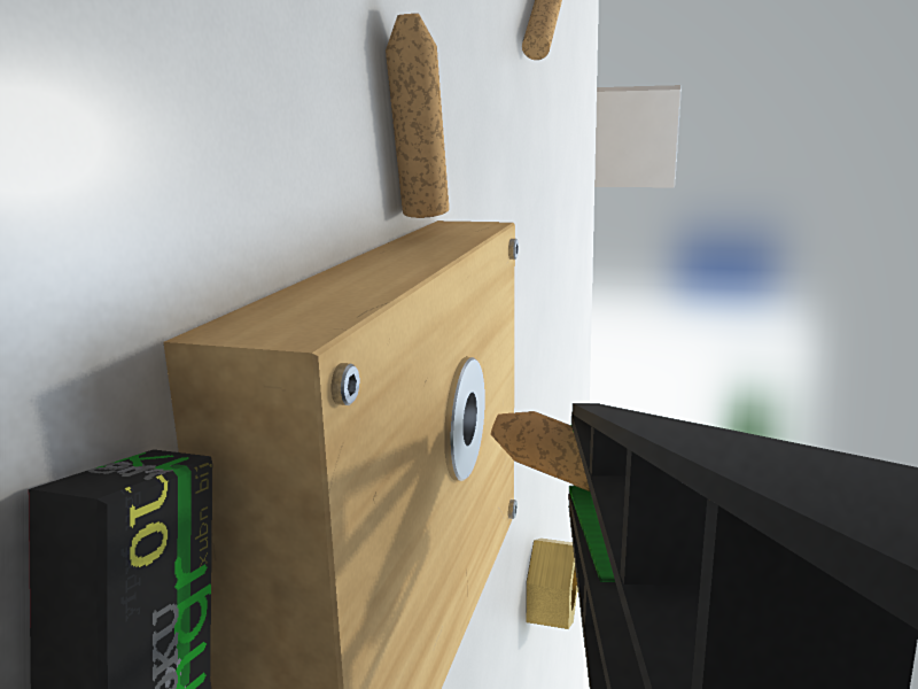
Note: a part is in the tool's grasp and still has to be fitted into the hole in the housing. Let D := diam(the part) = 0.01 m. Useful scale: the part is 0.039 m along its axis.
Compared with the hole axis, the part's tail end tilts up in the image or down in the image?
Down
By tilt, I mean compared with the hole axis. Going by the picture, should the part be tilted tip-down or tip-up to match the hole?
tip-down
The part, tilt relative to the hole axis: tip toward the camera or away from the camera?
Toward
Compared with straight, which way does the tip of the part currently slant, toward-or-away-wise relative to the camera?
Toward the camera
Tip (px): (494, 424)
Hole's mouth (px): (470, 418)
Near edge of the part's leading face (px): (493, 424)
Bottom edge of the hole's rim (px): (467, 446)
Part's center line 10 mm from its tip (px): (544, 444)
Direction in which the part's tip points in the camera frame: [-0.92, -0.35, 0.17]
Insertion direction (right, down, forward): [-0.96, -0.06, 0.27]
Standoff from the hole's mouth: 0.005 m
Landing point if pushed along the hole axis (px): (467, 421)
